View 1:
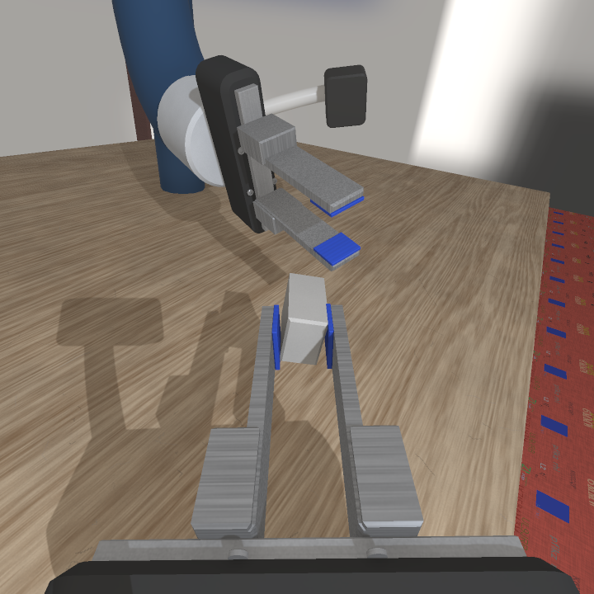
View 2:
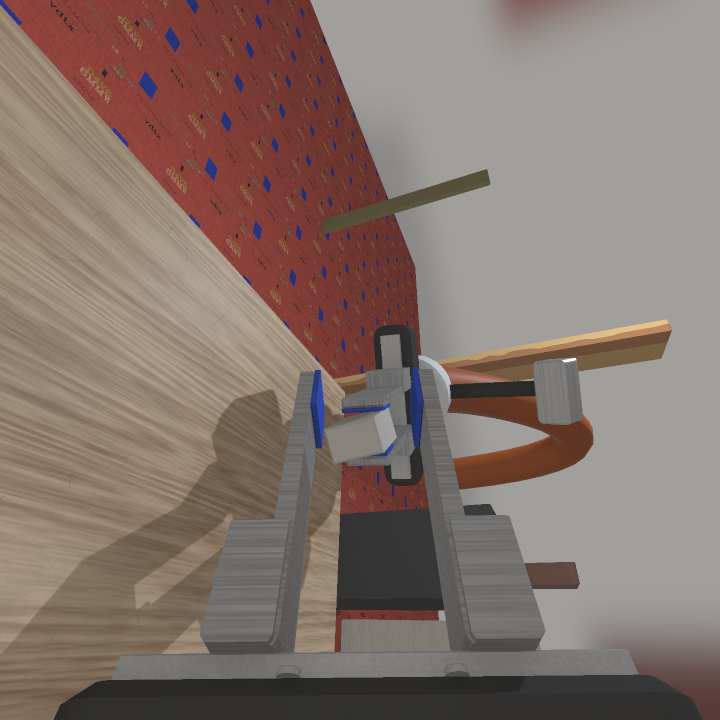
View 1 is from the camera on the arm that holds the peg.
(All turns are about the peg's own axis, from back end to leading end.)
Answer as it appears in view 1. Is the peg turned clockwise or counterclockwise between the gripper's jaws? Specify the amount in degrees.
Clockwise, 11°
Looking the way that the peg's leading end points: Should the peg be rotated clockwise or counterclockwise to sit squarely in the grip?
Counterclockwise
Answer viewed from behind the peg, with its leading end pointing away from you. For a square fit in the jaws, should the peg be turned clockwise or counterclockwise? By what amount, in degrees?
Counterclockwise, 11°
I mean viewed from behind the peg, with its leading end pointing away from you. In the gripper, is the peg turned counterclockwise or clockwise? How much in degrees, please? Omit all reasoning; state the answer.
Clockwise, 11°
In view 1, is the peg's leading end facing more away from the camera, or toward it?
Away
